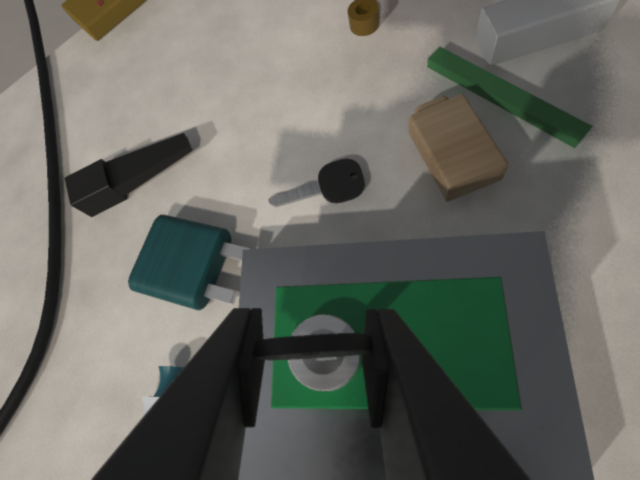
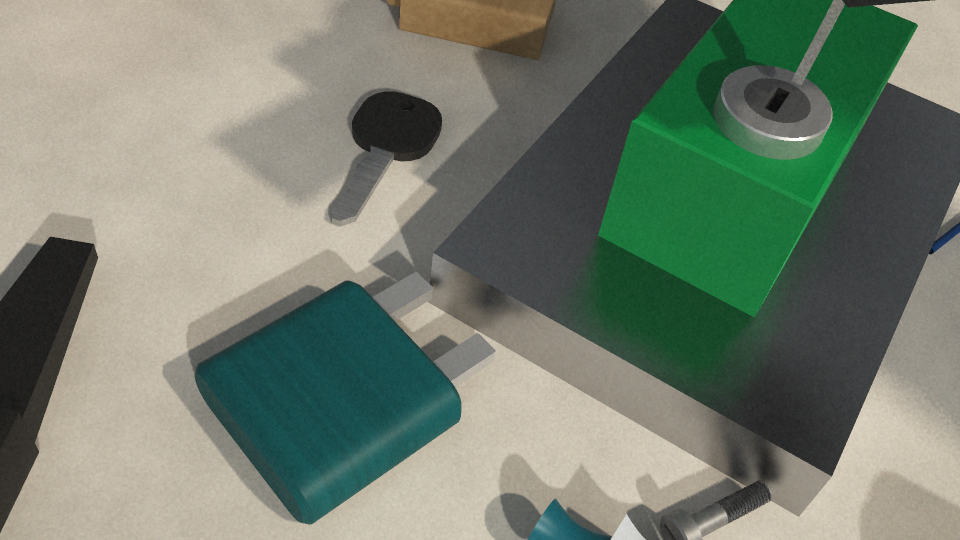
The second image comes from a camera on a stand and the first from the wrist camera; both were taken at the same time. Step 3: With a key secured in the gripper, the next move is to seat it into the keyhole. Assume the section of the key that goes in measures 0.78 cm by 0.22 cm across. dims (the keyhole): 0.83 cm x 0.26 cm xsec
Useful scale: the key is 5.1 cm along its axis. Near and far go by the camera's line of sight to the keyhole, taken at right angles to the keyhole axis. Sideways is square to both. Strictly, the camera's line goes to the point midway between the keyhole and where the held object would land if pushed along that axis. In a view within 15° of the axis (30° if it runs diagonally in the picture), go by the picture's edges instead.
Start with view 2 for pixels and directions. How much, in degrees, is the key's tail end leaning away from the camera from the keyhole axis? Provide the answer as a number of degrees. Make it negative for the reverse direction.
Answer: 7
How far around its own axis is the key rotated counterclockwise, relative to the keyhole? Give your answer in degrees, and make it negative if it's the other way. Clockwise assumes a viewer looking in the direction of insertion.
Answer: 3
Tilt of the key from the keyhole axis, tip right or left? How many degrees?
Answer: Left, 3°
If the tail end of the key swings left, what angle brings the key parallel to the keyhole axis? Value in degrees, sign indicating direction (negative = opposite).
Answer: 3
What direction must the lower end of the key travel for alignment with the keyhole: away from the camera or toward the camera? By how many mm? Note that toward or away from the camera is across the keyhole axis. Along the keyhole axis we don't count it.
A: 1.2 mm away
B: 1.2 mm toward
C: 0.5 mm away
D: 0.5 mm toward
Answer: B
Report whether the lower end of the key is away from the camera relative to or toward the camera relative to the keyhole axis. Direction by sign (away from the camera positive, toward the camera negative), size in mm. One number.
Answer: 1.2
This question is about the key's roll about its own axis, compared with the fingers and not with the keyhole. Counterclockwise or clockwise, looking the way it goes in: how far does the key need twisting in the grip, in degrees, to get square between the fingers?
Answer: clockwise, 4 degrees
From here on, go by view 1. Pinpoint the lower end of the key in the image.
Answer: (324, 356)
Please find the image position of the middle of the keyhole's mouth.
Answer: (322, 351)
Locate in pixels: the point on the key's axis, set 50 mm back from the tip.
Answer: (309, 344)
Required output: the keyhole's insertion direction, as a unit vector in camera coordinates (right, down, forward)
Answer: [0.19, 0.35, 0.92]
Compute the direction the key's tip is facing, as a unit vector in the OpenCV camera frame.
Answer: [0.07, 0.31, 0.95]
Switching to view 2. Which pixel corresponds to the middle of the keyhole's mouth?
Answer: (777, 100)
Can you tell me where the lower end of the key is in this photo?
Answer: (797, 81)
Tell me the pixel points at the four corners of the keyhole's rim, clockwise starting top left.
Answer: (778, 87), (790, 92), (775, 113), (764, 108)
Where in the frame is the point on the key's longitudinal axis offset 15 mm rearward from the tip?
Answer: (831, 16)
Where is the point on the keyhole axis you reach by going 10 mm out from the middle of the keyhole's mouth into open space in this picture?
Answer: (794, 61)
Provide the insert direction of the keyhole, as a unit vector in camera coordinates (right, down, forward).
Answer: [-0.10, 0.63, 0.77]
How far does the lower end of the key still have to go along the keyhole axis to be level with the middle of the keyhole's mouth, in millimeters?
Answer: 5.2 mm
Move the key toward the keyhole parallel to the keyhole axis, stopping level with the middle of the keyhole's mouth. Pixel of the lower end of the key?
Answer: (788, 100)
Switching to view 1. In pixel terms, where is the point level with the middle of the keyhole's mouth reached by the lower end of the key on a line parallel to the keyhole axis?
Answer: (327, 357)
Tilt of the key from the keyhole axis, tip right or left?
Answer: Left
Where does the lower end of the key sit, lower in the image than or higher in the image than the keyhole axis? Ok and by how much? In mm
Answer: Lower, 2.0 mm
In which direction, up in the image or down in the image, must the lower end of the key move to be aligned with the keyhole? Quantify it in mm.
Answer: Up, 2.0 mm
